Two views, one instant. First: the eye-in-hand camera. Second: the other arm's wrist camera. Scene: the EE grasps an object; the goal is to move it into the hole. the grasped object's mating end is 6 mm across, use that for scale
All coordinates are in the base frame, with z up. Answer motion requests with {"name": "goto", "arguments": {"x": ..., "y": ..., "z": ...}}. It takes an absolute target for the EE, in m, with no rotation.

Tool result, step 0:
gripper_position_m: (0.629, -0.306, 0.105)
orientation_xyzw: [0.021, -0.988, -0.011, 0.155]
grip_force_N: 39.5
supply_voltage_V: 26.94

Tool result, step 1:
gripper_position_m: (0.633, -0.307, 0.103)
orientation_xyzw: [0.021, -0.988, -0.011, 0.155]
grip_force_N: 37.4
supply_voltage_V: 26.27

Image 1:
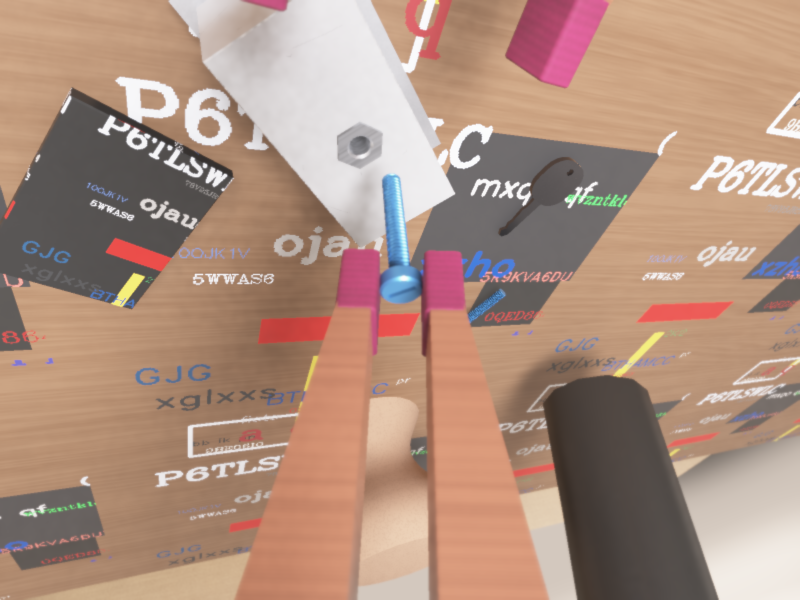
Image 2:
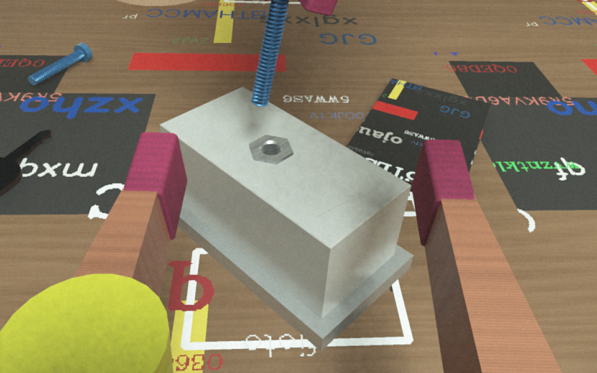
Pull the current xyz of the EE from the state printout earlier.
(0.633, -0.307, 0.103)

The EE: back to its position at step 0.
{"name": "goto", "arguments": {"x": 0.629, "y": -0.306, "z": 0.105}}

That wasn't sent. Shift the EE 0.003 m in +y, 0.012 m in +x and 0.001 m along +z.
{"name": "goto", "arguments": {"x": 0.645, "y": -0.304, "z": 0.104}}

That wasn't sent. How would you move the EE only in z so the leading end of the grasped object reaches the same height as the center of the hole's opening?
{"name": "goto", "arguments": {"x": 0.633, "y": -0.307, "z": 0.082}}
